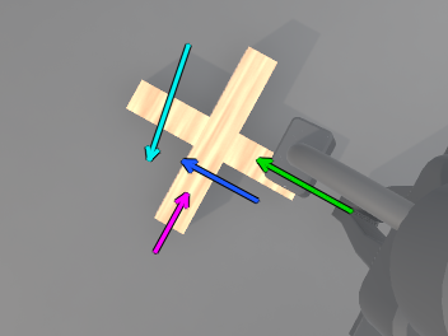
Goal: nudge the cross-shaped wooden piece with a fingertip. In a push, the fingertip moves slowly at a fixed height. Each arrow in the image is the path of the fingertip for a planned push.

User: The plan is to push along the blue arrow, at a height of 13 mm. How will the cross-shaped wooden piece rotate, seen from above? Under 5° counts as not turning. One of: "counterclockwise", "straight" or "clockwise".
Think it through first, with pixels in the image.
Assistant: The push goes from (256, 200) to (184, 161).
In the image, it goes mostly left.
The center of mass is at (215, 139).
The push's line passes below the center of mass.
Pushing left, below the center of mass, turns it clockwise.
Answer: clockwise
